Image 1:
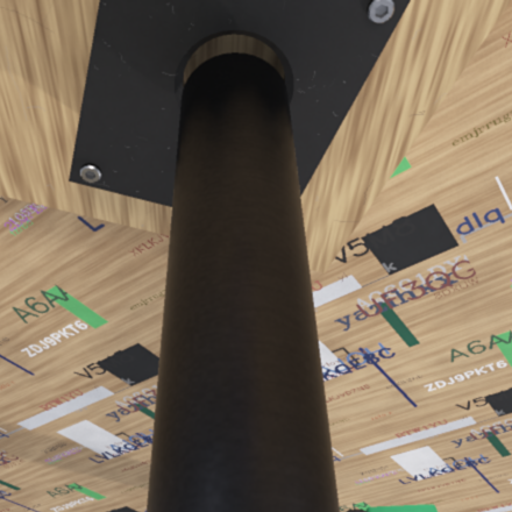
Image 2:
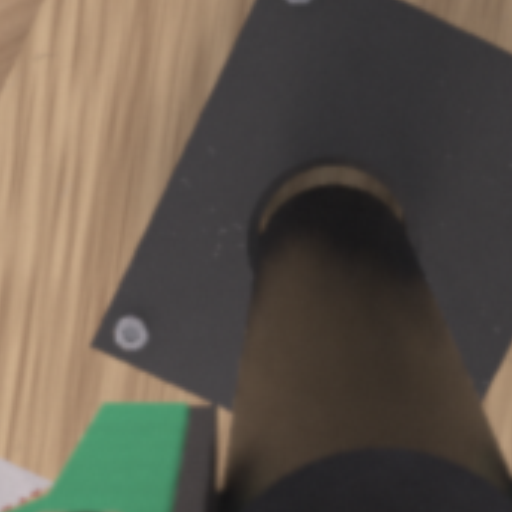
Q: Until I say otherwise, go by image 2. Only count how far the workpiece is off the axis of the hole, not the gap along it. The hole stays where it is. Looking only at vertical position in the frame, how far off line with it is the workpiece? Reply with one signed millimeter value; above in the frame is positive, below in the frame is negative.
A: -1.2 mm
